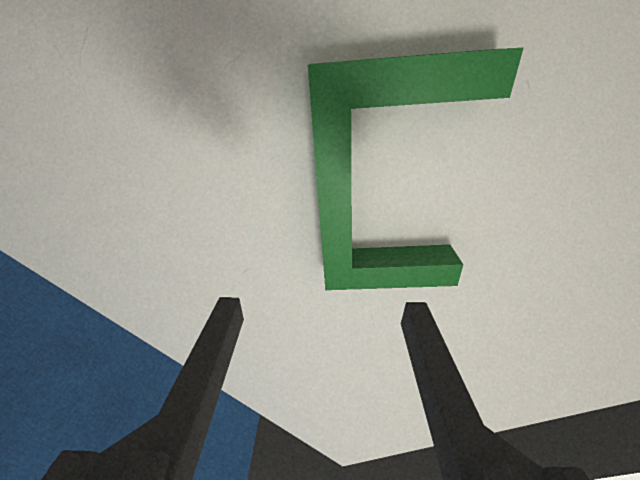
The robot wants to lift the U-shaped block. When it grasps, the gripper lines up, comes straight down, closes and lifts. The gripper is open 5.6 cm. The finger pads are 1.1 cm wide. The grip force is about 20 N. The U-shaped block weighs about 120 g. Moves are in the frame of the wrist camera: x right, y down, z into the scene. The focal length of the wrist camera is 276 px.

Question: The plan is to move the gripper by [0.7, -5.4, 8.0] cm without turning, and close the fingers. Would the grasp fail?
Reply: No.
